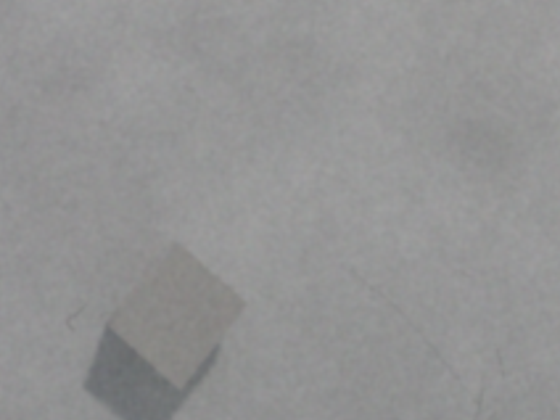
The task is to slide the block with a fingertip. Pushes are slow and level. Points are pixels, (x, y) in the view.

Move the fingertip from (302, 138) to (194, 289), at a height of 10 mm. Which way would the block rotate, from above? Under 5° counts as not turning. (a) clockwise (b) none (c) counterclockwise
b
